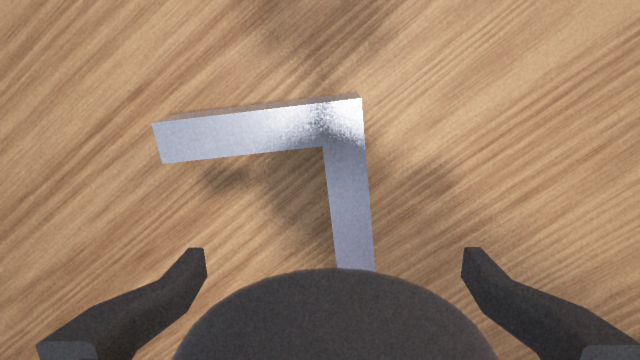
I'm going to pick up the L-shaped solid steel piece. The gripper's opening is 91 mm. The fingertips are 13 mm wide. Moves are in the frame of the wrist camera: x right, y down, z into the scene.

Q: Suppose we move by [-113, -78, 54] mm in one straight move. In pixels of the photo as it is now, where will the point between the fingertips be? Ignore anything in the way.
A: [105, 82]

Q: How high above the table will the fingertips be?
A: 39 mm

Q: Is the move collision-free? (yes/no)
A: yes

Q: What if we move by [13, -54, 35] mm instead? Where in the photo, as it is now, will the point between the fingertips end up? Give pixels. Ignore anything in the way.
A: [357, 124]

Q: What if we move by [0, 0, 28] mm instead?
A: [330, 247]

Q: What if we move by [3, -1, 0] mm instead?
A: [342, 260]

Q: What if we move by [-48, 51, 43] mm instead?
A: [229, 348]
